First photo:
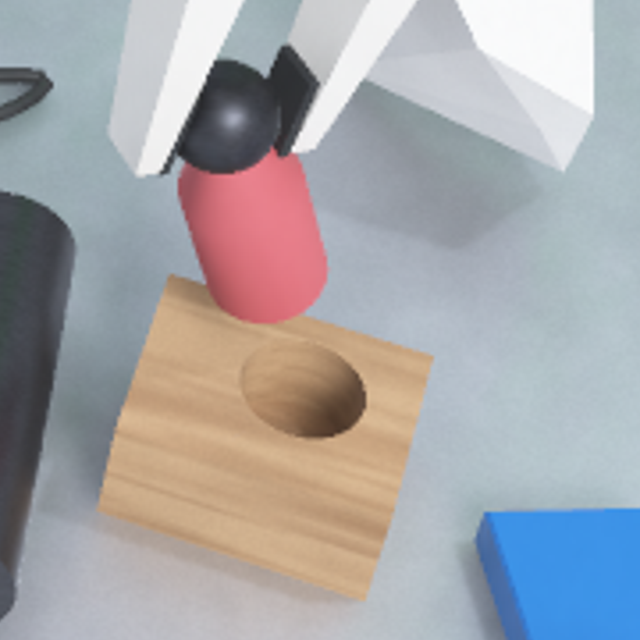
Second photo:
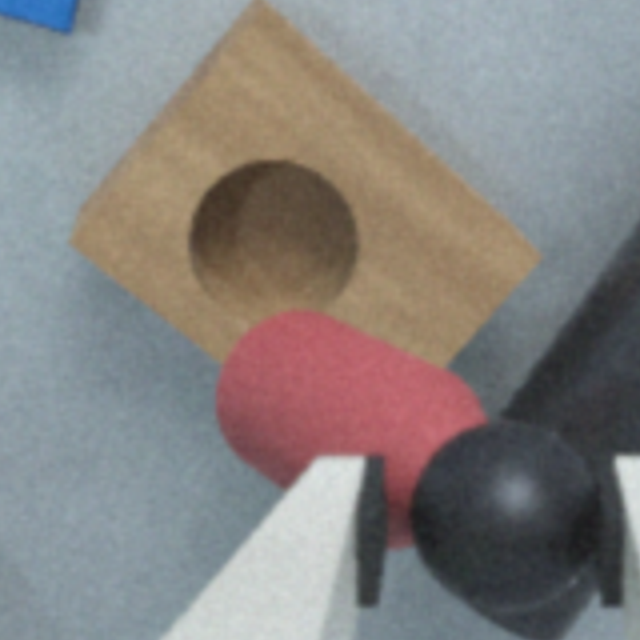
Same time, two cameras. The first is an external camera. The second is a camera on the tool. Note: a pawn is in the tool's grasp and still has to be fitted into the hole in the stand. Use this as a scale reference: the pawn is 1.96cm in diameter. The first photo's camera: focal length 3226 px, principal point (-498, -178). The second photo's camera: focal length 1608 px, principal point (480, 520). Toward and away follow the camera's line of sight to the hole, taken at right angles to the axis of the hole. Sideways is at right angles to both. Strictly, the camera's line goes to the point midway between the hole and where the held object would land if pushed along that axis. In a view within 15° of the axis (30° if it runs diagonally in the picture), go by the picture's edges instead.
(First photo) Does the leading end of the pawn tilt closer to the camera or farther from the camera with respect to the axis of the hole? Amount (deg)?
Farther, 15°
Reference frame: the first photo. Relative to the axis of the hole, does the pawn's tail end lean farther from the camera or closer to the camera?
Closer
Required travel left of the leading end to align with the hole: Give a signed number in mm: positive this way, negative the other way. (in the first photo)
-10.2
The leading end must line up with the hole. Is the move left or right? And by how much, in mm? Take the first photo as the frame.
Right, 10.2 mm
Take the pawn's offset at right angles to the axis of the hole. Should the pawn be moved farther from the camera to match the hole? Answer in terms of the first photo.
No
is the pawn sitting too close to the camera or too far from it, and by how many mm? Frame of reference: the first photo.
too far from the camera, 10.1 mm
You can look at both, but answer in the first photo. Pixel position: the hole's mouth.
(302, 388)
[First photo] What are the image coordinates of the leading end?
(266, 272)
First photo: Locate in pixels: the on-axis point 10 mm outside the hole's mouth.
(314, 348)
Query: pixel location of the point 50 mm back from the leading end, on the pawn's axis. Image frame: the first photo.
(217, 102)
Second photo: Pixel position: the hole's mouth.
(274, 245)
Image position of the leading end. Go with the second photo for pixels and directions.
(293, 393)
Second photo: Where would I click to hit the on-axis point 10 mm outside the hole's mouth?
(278, 264)
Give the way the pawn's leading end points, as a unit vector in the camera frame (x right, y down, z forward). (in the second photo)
[-0.51, -0.31, 0.80]
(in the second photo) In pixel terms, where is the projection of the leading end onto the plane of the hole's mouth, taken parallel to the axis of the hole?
(287, 361)
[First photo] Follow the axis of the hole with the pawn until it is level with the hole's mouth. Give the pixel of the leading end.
(252, 324)
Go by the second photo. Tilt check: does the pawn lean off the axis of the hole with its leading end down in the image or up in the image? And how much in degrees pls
Down, 1°
